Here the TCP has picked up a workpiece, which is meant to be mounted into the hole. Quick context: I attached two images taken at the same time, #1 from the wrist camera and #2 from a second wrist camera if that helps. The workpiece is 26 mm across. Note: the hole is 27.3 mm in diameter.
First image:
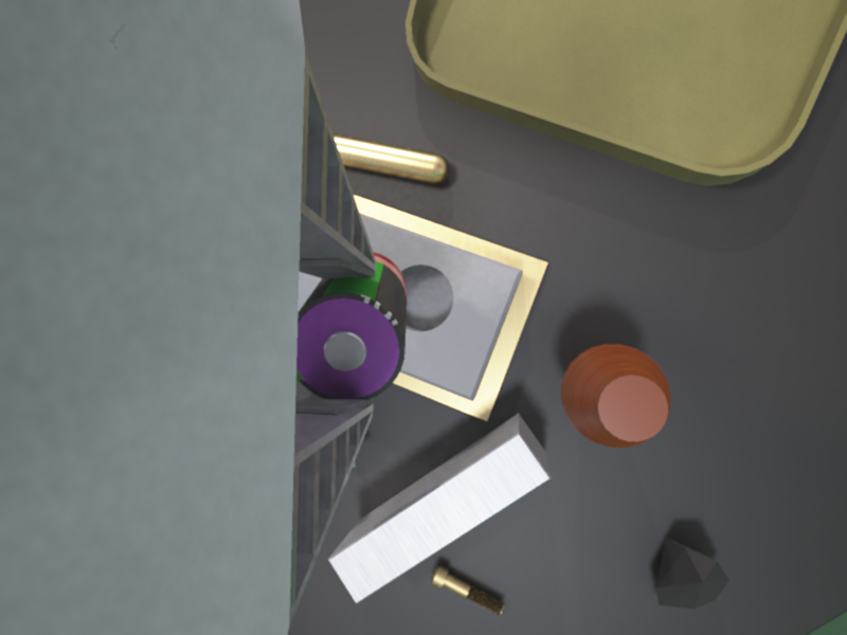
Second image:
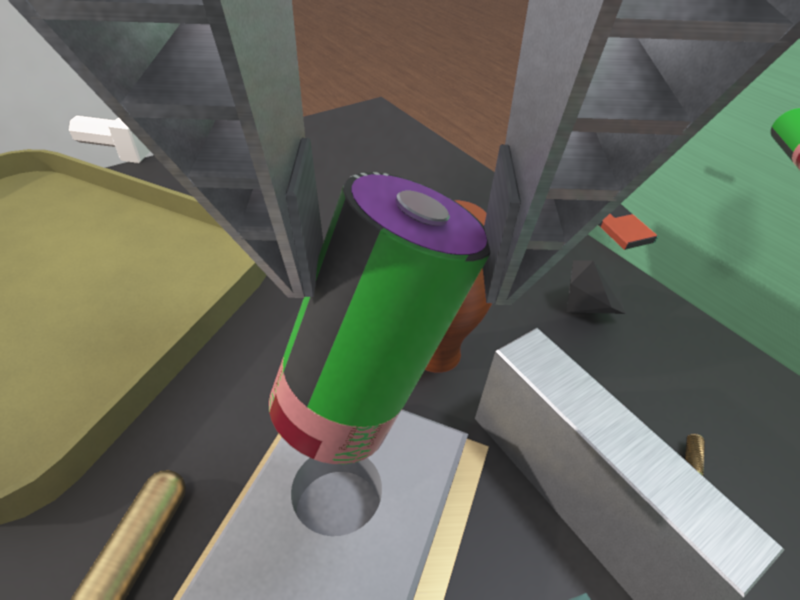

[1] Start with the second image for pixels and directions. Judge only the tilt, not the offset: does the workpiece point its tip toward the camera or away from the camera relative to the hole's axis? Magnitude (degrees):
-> toward, 8°
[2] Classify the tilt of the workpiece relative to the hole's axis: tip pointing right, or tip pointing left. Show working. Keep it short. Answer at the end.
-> Tip at (329, 412)
50 mm back along its center line: (421, 211)
If it were straight, that would be at (314, 223)
The difference has a component of 111.5 px right
At about 6.56 px/mm, that's 111.5 / 6.56 = 17.0 mm
Its back end leans asin(17.0 / 50) = 20° that way, so its tip points left
Answer: left
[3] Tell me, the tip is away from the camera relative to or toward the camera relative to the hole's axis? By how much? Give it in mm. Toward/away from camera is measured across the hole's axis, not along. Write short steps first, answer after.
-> Tip at (329, 412), hole at (336, 489)
Gap along the axis ≈ 54.7 mm
Pushed straight in, it lands at (337, 514)
Its miss has a component of 25.0 px toward the camera
Scale that way ≈ 3.34 px/mm
Offset = 25.0 / 3.34 = 7.5 mm
Answer: toward, 7.5 mm
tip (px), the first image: (364, 292)
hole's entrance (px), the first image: (420, 298)
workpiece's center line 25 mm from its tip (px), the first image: (356, 316)
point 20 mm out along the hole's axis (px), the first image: (410, 295)
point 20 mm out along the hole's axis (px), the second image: (334, 457)
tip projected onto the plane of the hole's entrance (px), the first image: (402, 300)
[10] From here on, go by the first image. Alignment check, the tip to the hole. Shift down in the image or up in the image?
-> up
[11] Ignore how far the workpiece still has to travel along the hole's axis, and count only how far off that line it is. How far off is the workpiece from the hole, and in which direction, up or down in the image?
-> 1.0 mm down
